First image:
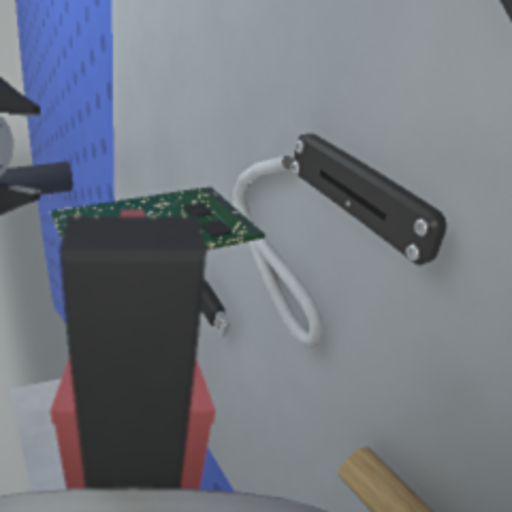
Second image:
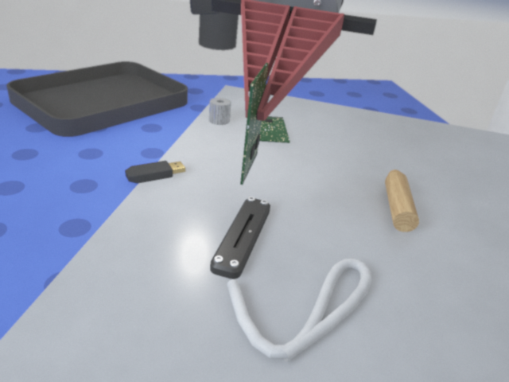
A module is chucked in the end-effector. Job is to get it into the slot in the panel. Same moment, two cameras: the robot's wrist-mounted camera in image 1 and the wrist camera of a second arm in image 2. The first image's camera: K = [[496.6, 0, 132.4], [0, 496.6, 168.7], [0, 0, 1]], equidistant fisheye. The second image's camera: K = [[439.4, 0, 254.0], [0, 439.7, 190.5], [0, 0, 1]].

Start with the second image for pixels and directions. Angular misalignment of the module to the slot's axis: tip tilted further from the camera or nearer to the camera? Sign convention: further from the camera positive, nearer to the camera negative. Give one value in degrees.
1
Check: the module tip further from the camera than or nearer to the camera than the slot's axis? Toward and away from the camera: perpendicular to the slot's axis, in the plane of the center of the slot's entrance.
Nearer
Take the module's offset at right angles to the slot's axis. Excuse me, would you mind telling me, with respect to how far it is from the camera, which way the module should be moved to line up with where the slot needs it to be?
Farther from the camera
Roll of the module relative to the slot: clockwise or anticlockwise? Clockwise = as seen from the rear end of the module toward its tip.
Anticlockwise
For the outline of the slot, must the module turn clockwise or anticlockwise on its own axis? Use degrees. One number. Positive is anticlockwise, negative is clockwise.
-3
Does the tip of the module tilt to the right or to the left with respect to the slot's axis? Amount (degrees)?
0°
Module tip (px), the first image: [235, 209]
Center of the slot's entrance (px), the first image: [350, 193]
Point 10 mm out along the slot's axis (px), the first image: [332, 197]
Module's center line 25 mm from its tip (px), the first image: [169, 221]
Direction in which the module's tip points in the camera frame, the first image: [0.95, -0.13, 0.29]
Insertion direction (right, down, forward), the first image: [0.95, -0.12, 0.30]
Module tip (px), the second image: [249, 168]
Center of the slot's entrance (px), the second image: [244, 230]
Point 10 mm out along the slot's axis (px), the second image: [245, 218]
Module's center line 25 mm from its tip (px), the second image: [253, 132]
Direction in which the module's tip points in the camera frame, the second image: [-0.10, 0.83, 0.55]
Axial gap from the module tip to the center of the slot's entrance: 51.2 mm
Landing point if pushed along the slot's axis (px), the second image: [242, 233]
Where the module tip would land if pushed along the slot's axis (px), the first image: [344, 189]
